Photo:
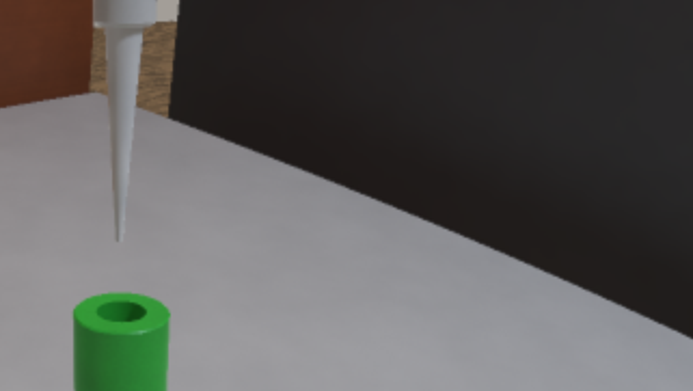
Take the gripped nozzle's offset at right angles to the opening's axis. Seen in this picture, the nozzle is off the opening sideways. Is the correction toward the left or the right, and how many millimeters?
Toward the right, 0.8 mm
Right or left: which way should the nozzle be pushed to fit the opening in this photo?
It should be pushed to the right.
